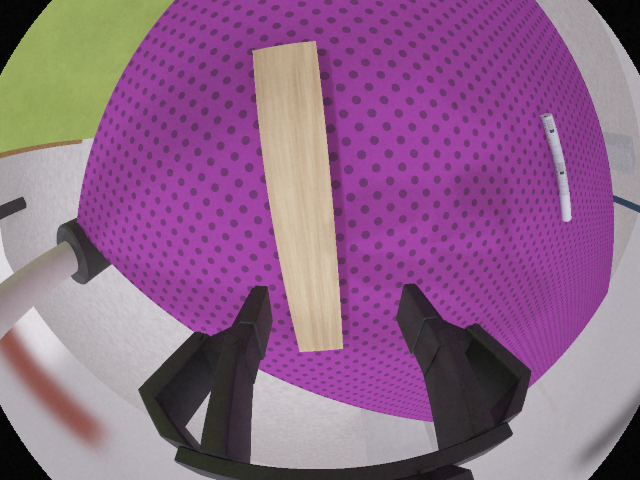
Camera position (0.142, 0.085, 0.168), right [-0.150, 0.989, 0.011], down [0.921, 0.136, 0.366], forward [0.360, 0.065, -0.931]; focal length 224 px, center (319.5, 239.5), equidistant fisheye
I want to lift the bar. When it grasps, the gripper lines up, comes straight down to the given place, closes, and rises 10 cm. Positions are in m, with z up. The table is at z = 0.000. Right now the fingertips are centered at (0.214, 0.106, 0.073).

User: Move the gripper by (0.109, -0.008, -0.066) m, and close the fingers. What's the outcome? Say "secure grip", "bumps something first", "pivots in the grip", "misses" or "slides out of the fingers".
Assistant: bumps something first
